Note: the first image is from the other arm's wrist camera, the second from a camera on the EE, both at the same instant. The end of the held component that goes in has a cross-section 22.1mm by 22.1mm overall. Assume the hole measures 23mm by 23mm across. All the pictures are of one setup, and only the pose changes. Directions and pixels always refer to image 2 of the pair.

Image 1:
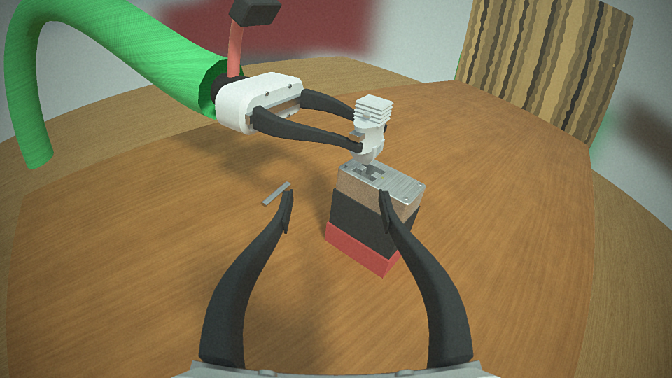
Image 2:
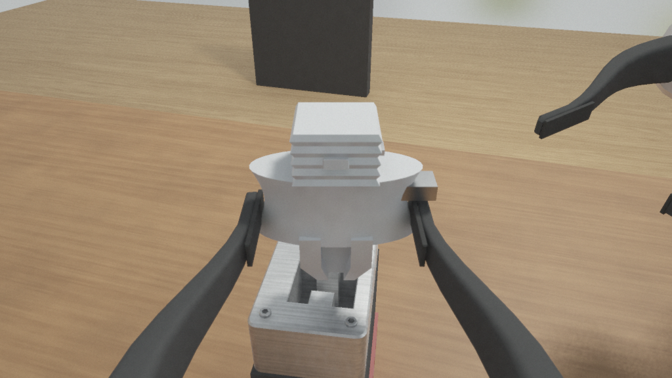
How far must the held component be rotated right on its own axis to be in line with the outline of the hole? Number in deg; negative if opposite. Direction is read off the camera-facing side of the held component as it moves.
-8
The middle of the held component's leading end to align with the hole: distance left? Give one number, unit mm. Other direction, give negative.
3.9

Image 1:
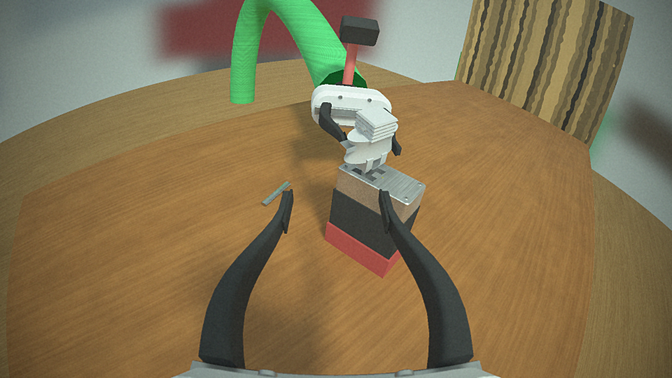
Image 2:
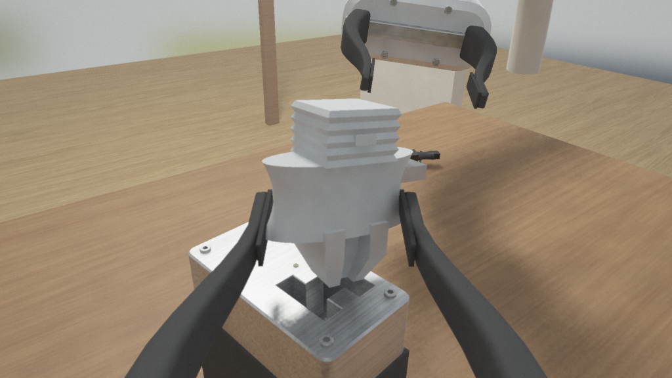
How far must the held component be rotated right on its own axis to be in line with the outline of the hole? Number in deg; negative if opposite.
16
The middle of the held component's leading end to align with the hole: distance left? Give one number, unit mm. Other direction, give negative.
3.8
